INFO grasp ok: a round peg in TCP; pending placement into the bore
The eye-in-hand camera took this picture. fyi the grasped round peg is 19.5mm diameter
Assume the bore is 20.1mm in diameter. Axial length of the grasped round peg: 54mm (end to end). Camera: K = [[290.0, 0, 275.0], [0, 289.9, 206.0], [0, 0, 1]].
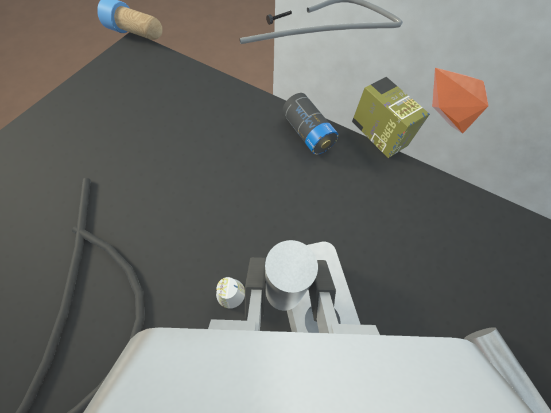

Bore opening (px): [322, 321]
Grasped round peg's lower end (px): [284, 291]
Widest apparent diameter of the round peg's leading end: 37 px
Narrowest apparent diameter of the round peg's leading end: 36 px
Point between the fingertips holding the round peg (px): [287, 273]
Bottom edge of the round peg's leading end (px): [284, 310]
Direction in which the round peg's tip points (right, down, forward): [-0.03, 0.44, 0.90]
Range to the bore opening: 17.5 cm
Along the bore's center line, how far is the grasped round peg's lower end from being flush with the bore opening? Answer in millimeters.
Can't tell exactly from nearly end-on: probably 0 to 18 mm. A side view would settle it.
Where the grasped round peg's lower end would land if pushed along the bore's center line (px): [282, 295]
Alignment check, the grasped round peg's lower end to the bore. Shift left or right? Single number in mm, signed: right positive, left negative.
22
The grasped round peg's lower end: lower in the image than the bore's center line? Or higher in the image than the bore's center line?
Higher
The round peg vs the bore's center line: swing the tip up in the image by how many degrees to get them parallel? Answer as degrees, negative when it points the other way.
0
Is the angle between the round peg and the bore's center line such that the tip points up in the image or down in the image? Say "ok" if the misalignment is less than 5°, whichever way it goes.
ok
